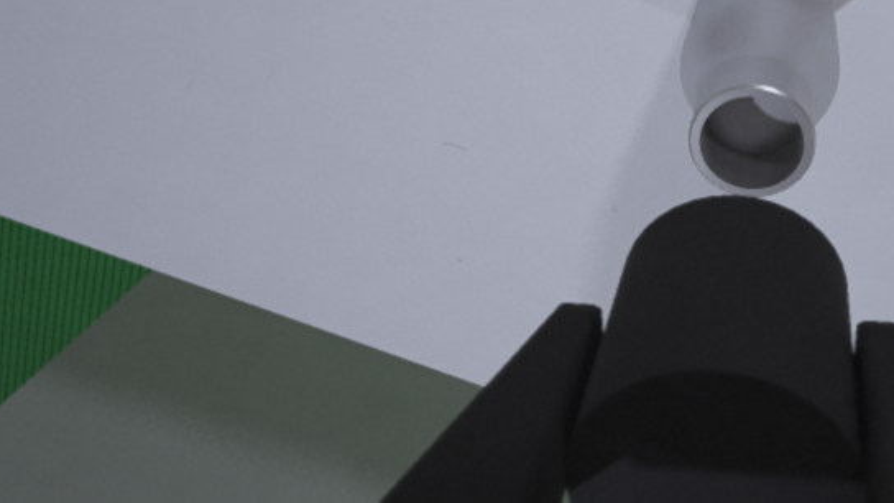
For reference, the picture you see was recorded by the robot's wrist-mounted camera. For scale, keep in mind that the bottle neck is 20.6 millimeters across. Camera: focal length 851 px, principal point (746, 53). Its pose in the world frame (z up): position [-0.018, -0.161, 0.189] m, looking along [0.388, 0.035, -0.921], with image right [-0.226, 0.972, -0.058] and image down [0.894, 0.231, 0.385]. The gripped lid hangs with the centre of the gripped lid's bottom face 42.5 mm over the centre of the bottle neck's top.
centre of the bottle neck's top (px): (751, 143)
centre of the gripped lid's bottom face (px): (734, 290)
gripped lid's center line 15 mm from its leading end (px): (723, 389)
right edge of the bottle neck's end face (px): (812, 150)
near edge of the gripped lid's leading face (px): (745, 194)
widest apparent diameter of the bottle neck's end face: 123 px
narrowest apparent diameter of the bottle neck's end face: 108 px
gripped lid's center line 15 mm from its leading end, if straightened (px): (723, 389)
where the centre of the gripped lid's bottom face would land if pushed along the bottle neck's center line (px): (753, 118)

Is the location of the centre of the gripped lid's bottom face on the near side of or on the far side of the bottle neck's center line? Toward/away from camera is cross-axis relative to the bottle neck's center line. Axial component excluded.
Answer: near side

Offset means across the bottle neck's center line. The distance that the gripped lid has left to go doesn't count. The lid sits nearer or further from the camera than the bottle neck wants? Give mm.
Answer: Nearer, 4.7 mm.

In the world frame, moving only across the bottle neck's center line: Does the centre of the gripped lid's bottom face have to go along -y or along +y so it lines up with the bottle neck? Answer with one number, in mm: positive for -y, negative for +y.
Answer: -0.8

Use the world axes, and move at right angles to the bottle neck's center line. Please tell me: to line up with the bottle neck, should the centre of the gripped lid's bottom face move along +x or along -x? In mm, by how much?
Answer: 4.6 mm +x

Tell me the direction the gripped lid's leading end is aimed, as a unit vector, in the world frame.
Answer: [0.00, 0.00, -1.00]

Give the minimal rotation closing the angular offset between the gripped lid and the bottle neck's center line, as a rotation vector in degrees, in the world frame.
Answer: [0, 0, 0]
